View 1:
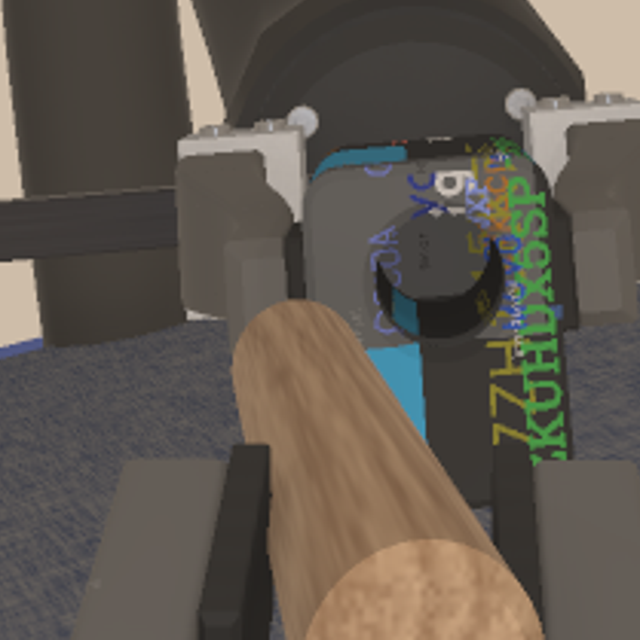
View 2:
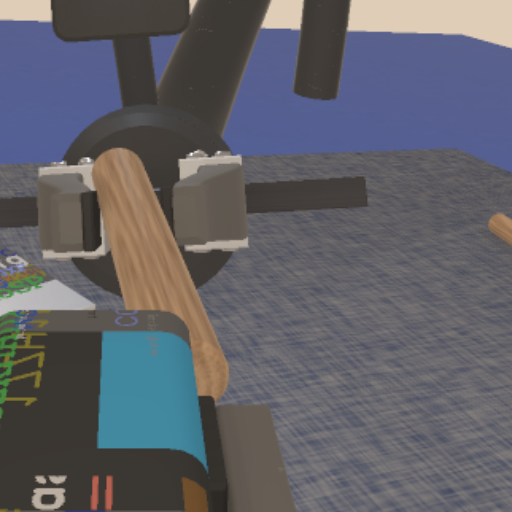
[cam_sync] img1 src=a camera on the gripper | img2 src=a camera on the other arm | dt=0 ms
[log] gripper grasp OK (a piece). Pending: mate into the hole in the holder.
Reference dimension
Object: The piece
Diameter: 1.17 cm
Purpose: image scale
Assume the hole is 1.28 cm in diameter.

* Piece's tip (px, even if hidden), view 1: [295, 364]
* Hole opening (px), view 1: [440, 281]
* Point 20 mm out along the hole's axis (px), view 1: [447, 317]
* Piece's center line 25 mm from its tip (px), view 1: [320, 424]
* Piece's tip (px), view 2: [189, 382]
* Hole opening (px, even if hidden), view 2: [84, 387]
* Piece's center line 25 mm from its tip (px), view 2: [158, 291]
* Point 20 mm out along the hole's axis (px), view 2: [90, 305]
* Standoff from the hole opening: 8.3 mm
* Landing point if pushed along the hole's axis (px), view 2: [194, 422]
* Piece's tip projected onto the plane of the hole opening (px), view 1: [300, 347]
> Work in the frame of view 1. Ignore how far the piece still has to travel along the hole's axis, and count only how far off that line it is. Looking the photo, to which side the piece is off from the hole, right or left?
Left
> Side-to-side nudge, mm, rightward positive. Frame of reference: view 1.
13.5 mm
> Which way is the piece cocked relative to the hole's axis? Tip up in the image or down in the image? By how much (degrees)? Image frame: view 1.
1 degree down
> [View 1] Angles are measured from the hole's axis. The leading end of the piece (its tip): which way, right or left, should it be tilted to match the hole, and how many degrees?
Right, 8°
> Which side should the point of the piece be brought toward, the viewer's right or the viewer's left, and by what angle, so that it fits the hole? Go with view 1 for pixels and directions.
The viewer's right, 8°
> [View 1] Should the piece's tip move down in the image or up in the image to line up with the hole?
Up
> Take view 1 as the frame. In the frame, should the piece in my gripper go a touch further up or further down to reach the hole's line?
up
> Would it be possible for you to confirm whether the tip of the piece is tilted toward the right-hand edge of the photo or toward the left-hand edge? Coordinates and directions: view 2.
It is tilted toward the right-hand edge.
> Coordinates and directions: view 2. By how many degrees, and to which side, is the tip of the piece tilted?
8° to the right
